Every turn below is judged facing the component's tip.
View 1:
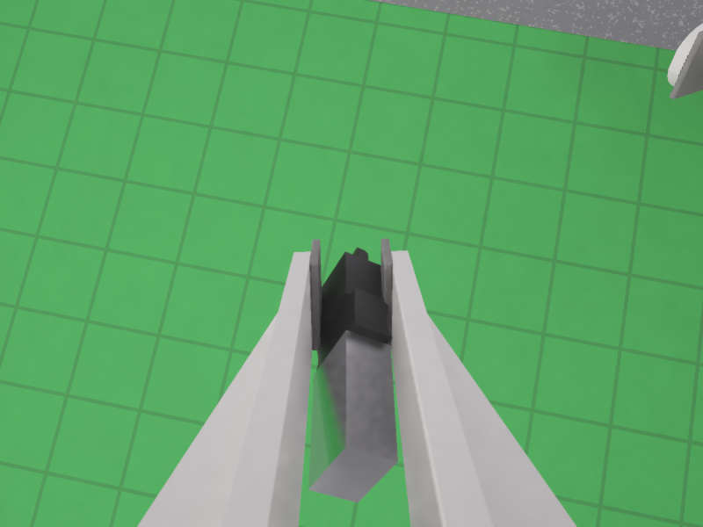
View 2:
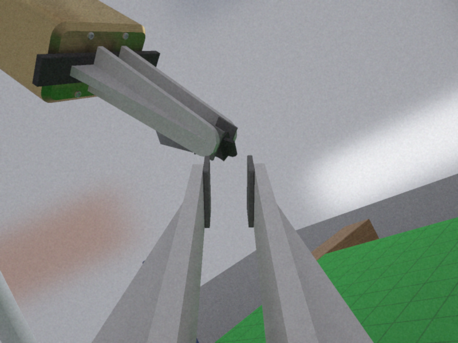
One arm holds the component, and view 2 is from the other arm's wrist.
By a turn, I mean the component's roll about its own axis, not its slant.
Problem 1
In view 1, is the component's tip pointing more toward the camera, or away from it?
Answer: away

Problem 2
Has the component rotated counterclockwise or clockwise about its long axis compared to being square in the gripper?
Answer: counterclockwise

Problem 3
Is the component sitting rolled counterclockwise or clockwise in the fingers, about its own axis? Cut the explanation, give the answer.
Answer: counterclockwise
